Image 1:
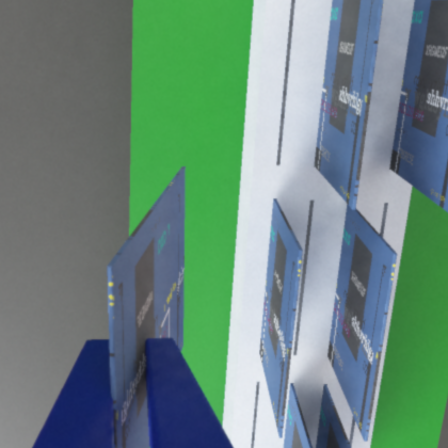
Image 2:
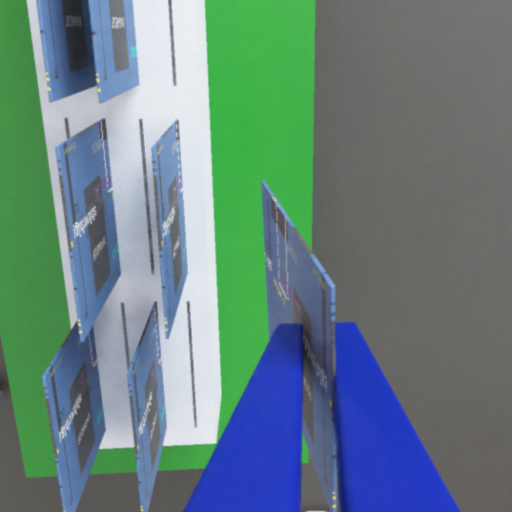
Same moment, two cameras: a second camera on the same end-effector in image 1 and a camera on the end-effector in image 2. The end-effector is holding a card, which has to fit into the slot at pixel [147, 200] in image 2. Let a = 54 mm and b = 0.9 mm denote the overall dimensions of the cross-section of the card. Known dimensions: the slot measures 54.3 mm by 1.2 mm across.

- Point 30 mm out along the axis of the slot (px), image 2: (130, 225)
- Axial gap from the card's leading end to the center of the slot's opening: 25.0 mm
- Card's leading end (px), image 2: (266, 263)
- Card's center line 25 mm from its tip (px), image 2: (280, 293)
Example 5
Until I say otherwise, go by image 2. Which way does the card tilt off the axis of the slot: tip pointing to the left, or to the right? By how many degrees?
8 degrees left
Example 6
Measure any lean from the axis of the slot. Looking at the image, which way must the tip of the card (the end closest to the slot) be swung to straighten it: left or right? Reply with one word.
right
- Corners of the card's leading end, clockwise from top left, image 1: (182, 171), (185, 171), (183, 341), (180, 340)
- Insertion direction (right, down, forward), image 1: [0.02, -0.36, 0.93]
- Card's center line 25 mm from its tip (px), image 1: (169, 290)
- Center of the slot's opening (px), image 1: (303, 281)
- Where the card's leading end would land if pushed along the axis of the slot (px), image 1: (182, 234)
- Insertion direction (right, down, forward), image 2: [-0.13, -0.36, 0.92]
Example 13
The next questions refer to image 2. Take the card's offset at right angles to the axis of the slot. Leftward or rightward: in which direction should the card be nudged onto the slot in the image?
Leftward
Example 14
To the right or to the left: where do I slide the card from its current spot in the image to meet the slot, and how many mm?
To the left, 42.4 mm
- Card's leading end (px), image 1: (182, 259)
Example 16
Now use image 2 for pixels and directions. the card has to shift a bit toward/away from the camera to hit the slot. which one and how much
toward, 2.4 mm
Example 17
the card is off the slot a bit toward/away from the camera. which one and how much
away, 2.4 mm
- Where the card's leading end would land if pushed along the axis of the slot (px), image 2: (265, 239)
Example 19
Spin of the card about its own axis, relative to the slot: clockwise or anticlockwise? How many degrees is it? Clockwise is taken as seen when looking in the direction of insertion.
2 degrees anticlockwise
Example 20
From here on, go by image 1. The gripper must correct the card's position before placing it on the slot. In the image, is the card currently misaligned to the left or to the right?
To the left
